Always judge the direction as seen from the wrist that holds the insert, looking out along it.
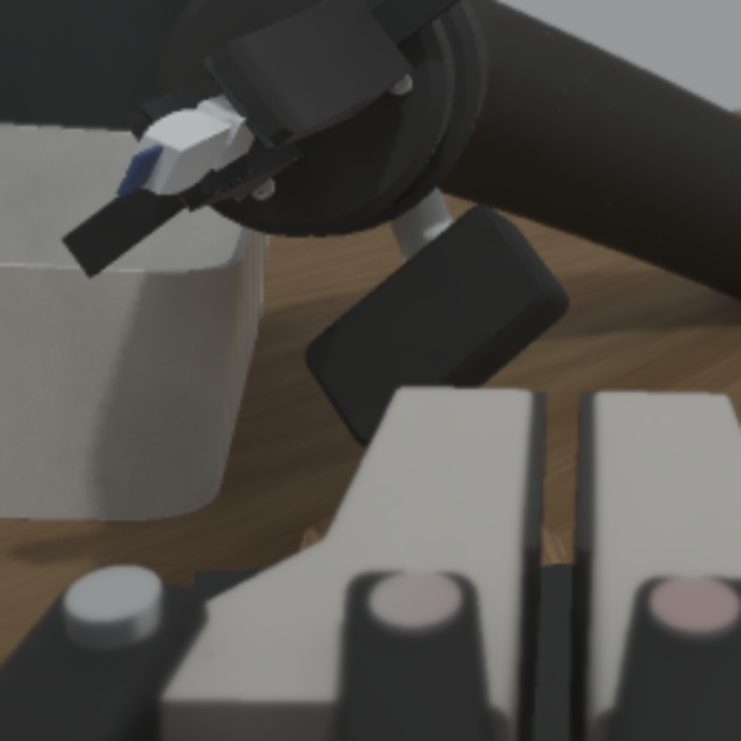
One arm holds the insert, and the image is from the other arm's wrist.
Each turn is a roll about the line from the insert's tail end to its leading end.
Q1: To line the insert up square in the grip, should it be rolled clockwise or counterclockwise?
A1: counterclockwise
